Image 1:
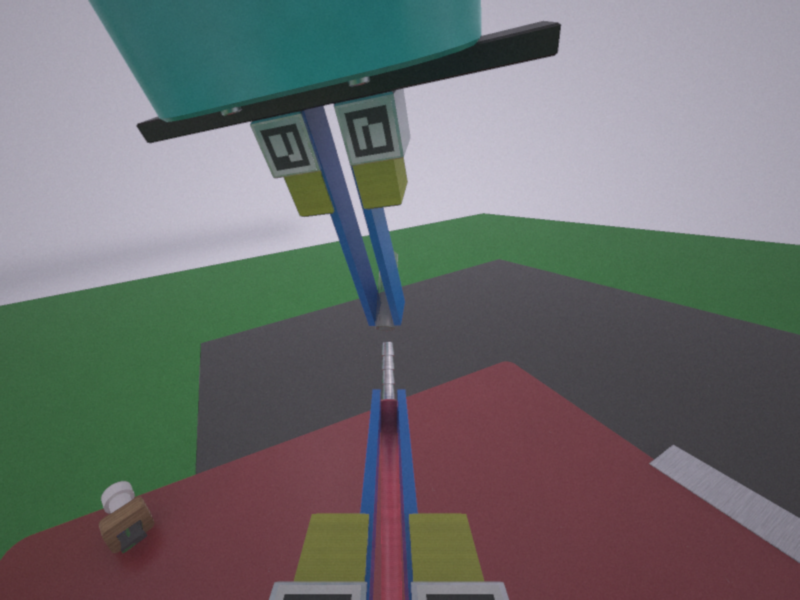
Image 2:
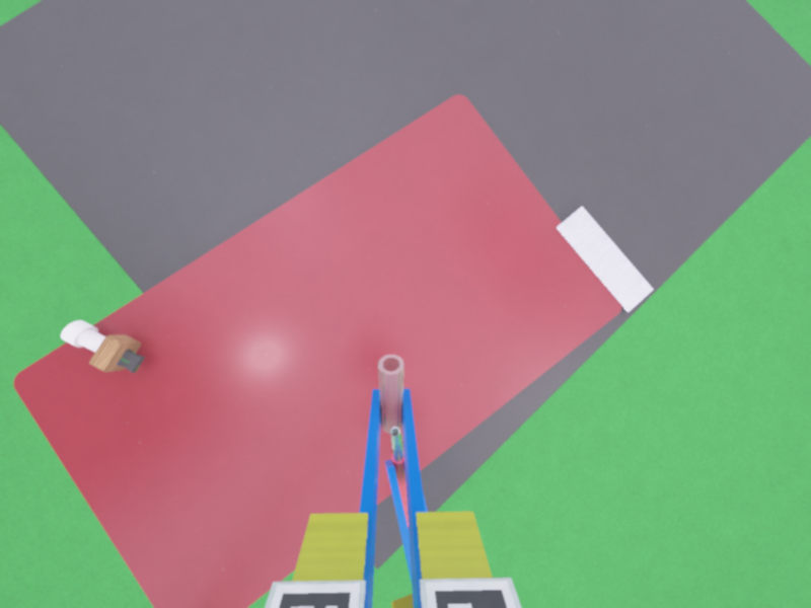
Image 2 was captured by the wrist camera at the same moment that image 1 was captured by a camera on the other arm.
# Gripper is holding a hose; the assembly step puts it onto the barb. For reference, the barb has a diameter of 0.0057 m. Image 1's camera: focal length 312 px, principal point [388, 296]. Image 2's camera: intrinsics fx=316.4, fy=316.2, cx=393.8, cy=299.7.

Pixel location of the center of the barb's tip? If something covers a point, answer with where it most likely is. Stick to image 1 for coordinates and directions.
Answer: [387, 343]
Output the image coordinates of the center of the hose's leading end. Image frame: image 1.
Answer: [384, 328]
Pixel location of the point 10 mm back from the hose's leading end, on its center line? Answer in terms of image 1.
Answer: [386, 308]
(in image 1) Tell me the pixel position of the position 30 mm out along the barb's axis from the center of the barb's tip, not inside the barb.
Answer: [386, 283]
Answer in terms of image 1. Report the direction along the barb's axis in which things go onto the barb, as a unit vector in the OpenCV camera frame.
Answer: [0.02, 0.93, -0.37]
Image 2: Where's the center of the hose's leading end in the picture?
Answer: [391, 423]
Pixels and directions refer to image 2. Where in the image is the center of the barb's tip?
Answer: [395, 431]
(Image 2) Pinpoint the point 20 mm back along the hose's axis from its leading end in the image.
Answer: [391, 396]
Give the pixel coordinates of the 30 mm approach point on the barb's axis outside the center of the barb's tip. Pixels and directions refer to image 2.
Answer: [390, 392]
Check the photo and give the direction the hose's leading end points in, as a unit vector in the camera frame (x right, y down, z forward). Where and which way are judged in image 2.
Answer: [0.00, 0.78, 0.63]
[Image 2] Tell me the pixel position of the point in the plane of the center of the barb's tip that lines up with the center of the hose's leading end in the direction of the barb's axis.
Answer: [392, 431]
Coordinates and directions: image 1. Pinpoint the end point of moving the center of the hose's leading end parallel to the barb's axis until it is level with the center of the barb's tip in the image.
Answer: [385, 343]
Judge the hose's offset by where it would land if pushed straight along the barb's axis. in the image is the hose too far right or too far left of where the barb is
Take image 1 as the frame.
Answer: too far left
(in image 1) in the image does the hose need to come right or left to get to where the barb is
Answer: right
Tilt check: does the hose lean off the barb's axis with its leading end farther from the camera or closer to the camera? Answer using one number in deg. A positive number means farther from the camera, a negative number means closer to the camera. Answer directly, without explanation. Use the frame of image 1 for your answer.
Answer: -1
